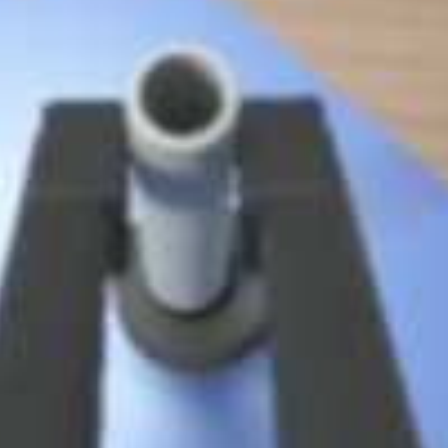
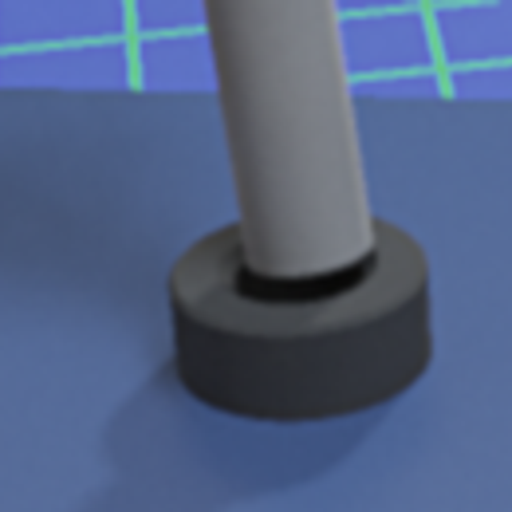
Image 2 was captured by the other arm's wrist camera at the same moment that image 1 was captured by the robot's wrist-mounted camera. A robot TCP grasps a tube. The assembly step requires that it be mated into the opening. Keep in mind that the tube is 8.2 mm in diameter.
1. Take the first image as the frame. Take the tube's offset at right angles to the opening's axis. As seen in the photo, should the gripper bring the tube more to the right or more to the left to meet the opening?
It should bring it more to the right.
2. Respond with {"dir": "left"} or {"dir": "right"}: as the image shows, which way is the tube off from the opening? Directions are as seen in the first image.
{"dir": "left"}
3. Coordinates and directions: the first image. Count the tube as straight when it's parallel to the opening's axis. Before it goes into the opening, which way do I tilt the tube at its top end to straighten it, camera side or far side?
Far side
